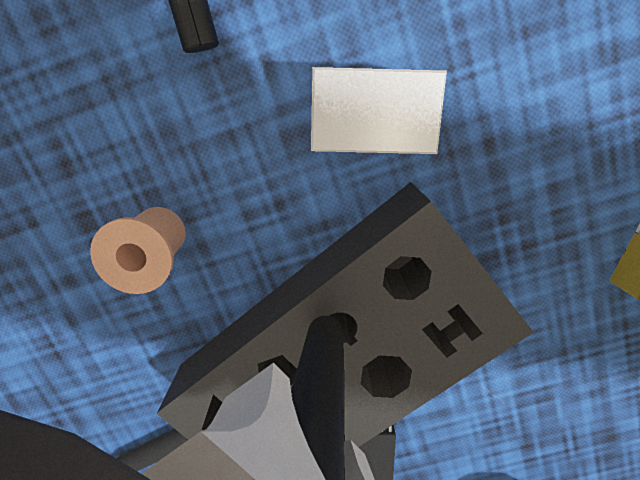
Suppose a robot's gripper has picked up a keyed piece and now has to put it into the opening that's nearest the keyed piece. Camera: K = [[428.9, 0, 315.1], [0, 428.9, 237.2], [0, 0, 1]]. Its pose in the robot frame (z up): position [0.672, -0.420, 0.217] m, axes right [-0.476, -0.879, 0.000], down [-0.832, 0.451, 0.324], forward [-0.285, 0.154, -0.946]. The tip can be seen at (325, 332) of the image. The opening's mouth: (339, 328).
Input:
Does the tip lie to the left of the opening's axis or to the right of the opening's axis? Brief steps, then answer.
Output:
Tip at (325, 332), opening at (339, 328)
Gap along the axis ≈ 3.8 mm
Pushed straight in, it lands at (325, 326)
Its miss has a component of 14.0 px to the left
Scale that way ≈ 3.09 px/mm
Offset = 14.0 / 3.09 = 4.5 mm
Answer: Left
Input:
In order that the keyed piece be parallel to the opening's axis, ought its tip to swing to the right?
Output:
No
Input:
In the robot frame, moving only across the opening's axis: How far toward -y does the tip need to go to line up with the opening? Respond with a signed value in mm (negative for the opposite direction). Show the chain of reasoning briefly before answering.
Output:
Move to the right ≈ 4.5 mm, along [-0.41, -0.91, 0.00]
Move further from the camera ≈ 1.0 mm, along [-0.91, 0.41, 0.00]
y: 4.5 × -0.91 + 1.0 × 0.41 = -3.7 mm
Answer: 3.7
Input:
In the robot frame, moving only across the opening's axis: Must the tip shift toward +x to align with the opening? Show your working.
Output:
Move to the right ≈ 4.5 mm, along [-0.41, -0.91, 0.00]
Move further from the camera ≈ 1.0 mm, along [-0.91, 0.41, 0.00]
x: 4.5 × -0.41 + 1.0 × -0.91 = -2.8 mm
Answer: No
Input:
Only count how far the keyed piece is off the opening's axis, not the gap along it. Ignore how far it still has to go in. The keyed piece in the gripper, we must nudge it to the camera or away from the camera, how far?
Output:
Away from the camera, 1.0 mm.
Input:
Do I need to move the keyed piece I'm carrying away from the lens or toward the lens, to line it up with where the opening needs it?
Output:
I need to move it away from the lens.
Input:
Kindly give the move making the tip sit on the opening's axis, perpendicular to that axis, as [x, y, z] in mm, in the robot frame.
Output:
[-2.8, -3.7, 0.0]
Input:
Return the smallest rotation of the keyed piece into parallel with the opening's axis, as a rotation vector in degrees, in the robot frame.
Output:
[-4, -15, 0]
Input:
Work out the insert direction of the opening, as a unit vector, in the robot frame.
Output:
[0.00, 0.00, -1.00]
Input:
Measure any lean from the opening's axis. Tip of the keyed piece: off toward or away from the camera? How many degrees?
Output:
Away, 15°
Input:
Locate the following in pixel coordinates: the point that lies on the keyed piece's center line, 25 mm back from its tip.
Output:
(321, 361)
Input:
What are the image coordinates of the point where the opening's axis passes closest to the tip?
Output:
(340, 334)
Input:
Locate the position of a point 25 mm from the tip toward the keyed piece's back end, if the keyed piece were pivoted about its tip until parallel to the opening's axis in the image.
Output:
(327, 384)
